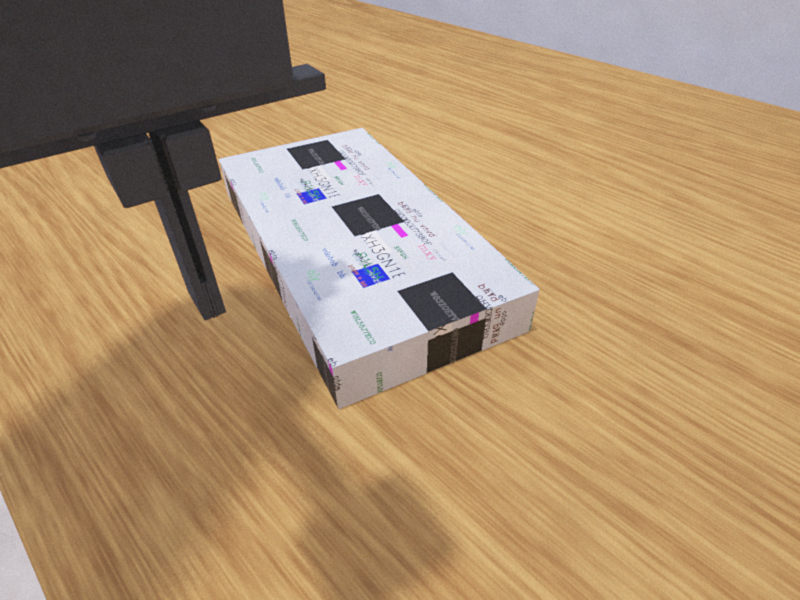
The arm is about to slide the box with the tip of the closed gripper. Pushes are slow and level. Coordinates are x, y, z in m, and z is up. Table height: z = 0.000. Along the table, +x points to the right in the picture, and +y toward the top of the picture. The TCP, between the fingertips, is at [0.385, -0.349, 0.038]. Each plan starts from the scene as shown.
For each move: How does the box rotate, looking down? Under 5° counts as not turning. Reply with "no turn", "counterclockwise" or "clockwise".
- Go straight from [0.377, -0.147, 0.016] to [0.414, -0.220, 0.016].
no turn
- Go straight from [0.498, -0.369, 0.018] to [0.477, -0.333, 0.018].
no turn
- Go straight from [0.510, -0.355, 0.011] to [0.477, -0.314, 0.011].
no turn
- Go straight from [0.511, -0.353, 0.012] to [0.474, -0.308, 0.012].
no turn
